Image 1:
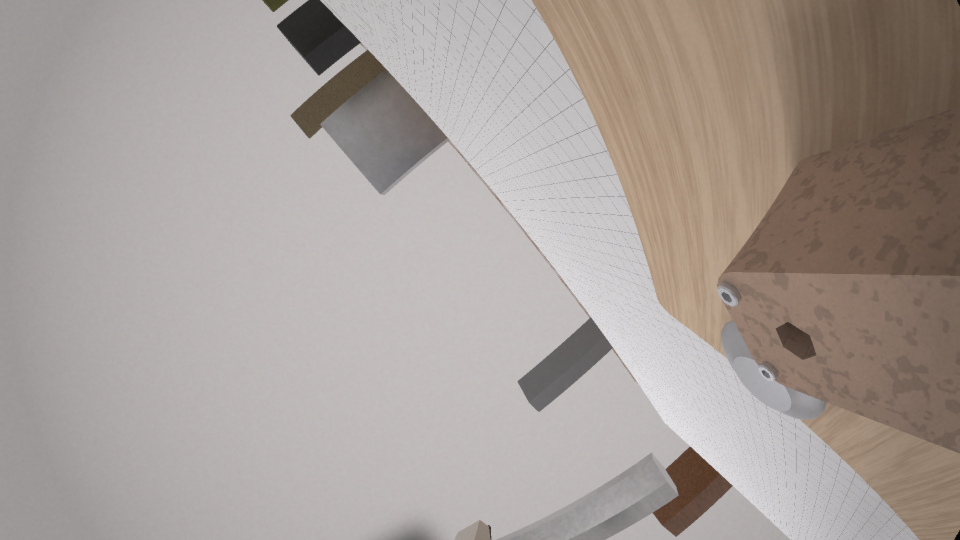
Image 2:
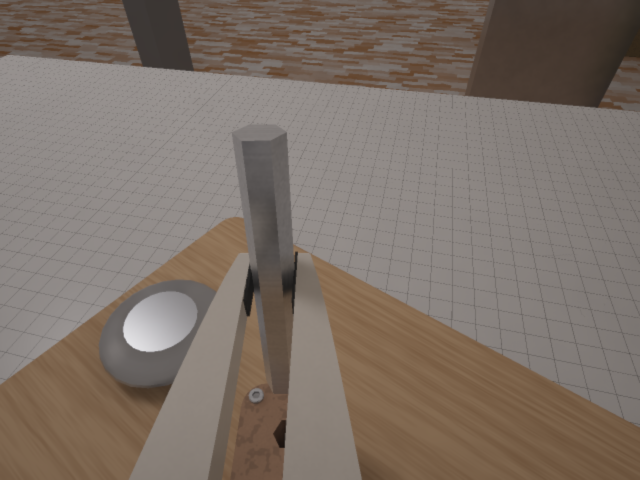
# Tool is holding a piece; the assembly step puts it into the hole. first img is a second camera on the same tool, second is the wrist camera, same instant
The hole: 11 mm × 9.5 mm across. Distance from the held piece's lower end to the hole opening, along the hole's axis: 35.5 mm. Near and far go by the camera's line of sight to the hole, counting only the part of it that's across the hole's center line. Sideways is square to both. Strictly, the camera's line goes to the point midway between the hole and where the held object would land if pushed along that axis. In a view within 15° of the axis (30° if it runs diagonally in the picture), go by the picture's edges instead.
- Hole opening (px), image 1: (795, 341)
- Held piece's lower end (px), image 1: (665, 473)
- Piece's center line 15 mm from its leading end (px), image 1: (597, 516)
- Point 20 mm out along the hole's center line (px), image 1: (735, 421)
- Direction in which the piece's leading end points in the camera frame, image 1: [0.74, -0.65, -0.17]
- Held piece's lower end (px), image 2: (283, 380)
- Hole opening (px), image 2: (288, 433)
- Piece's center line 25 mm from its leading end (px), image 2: (277, 322)
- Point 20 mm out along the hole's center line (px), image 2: (284, 411)
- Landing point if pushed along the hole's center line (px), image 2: (290, 425)
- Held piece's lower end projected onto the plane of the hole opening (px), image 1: (784, 336)

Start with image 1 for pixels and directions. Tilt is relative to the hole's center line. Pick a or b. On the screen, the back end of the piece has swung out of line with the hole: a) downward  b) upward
b

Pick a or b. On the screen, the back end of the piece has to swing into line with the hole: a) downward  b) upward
a

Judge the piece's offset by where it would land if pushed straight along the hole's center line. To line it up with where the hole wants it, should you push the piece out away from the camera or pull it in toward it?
Pull in

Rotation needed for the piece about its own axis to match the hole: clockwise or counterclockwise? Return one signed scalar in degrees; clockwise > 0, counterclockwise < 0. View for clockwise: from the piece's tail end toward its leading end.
0

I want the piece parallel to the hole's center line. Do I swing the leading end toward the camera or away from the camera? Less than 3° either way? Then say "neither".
Away

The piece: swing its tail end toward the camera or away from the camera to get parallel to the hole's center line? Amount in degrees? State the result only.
7° toward

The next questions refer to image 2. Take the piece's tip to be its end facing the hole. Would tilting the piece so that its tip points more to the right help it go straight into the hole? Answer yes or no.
yes

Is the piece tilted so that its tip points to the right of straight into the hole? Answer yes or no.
no
